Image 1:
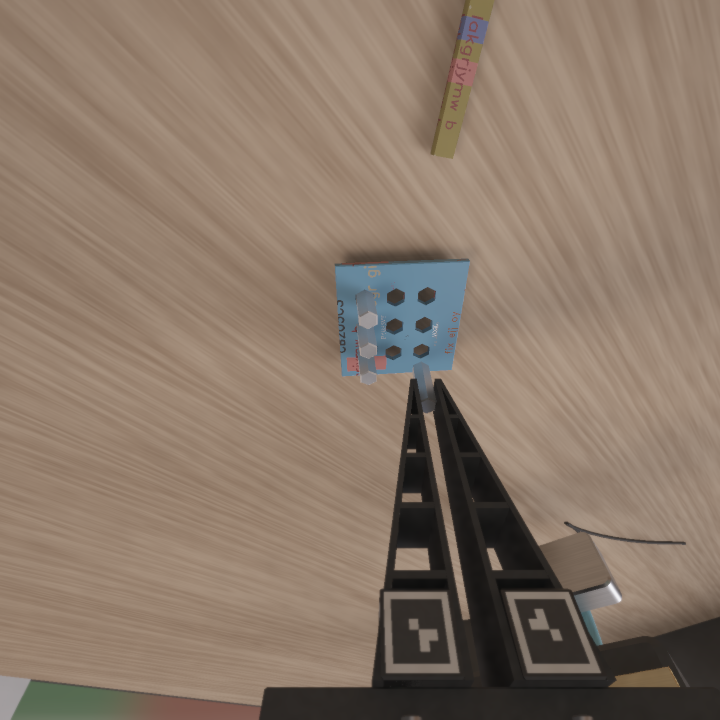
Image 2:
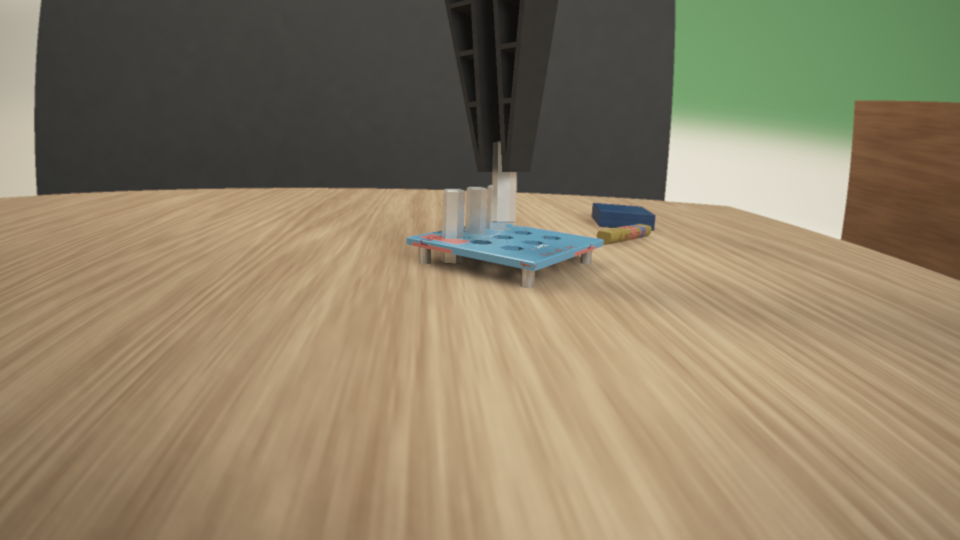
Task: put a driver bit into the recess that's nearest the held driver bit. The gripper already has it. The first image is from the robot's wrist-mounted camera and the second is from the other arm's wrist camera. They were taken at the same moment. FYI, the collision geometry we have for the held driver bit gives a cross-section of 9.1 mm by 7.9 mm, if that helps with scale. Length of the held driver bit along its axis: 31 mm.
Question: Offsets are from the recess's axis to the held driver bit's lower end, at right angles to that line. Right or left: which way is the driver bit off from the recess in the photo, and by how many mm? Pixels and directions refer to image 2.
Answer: Left, 3.8 mm
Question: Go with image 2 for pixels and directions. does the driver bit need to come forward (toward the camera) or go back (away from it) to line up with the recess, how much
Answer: back, 1.8 mm
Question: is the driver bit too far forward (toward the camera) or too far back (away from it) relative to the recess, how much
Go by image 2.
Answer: too far forward, 1.8 mm
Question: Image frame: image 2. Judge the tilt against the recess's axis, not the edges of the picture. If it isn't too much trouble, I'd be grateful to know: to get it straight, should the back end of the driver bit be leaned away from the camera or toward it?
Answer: Toward
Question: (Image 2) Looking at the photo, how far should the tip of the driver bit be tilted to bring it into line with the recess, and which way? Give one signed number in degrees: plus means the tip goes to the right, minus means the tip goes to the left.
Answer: -2°
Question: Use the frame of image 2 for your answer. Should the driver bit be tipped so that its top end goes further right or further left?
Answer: right
